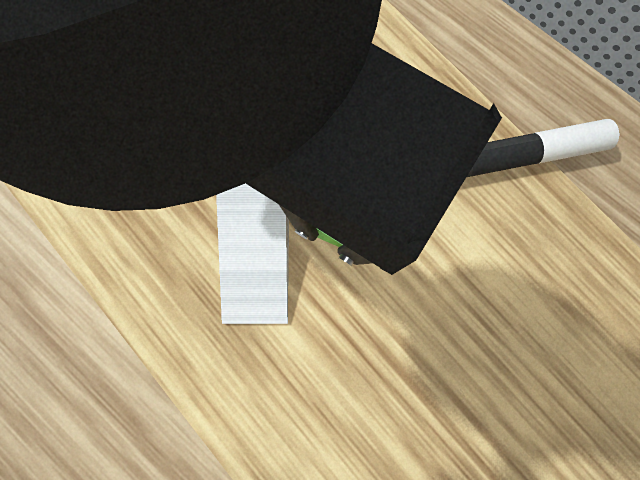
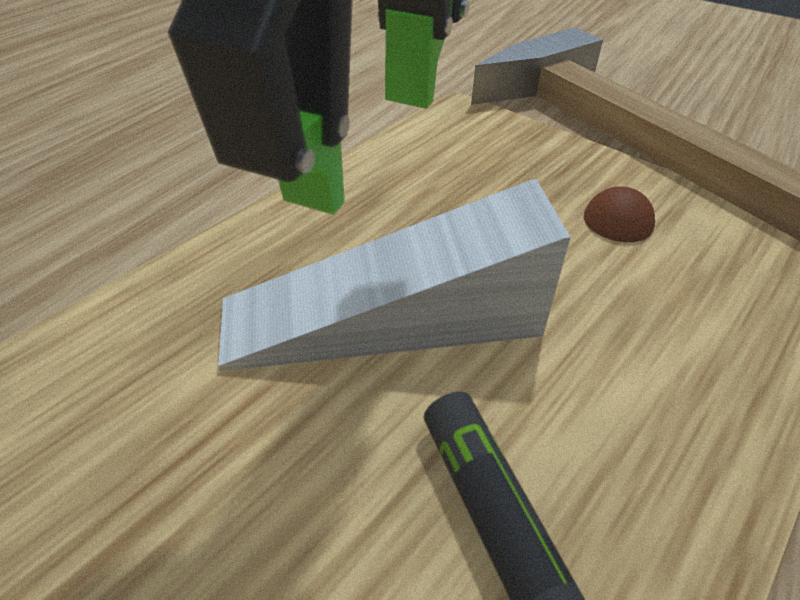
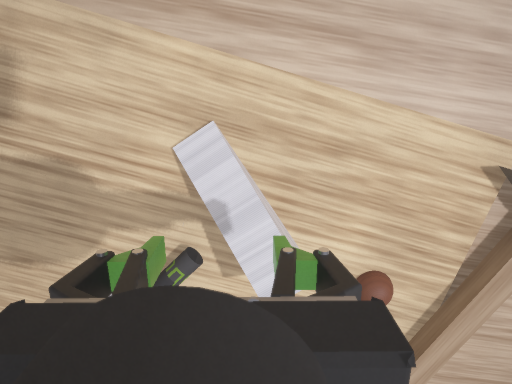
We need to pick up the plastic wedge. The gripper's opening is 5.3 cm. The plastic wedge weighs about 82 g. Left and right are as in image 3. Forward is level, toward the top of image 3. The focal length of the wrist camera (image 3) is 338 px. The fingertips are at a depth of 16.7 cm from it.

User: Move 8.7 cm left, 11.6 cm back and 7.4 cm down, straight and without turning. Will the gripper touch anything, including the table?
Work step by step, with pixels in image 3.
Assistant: Path of the gripper's tip: (219, 248) to (124, 339)
Height above the table: 7.5 cm to 0.1 cm
After 13.4 cm, a finger hits the marker at (100, 337).
Answer: Yes

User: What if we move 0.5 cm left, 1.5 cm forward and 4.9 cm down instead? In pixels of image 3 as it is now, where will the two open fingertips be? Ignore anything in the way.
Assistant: (175, 192) and (260, 191)

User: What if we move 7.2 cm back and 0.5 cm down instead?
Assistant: (177, 361) and (270, 361)

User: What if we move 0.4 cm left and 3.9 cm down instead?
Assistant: (175, 220) and (263, 219)

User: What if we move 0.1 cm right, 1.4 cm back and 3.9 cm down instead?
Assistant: (184, 241) and (270, 241)

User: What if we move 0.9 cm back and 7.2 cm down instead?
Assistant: (192, 215) and (267, 214)

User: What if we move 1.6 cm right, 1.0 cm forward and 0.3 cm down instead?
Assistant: (197, 227) and (305, 227)

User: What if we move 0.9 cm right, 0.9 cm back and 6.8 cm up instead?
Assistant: (140, 373) and (312, 371)

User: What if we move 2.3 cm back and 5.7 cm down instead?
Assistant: (189, 241) and (267, 241)
